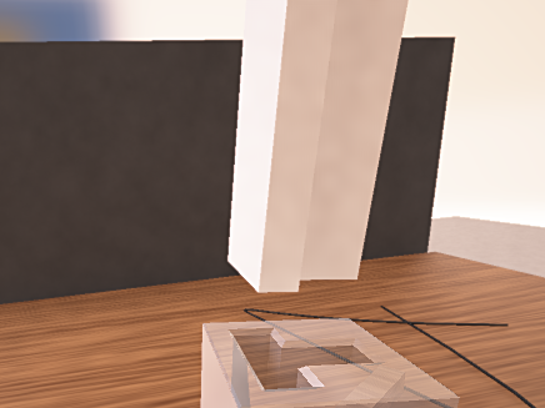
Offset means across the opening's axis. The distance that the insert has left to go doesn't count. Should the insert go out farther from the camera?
No
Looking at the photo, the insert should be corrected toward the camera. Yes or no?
Yes
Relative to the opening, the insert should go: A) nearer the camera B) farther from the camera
A
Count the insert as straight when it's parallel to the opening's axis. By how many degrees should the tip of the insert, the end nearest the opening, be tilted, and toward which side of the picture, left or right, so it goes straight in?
2° to the right
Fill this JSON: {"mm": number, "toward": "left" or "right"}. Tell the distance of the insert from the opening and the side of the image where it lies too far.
{"mm": 3, "toward": "left"}
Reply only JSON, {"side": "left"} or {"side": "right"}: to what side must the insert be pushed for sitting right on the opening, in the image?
{"side": "right"}
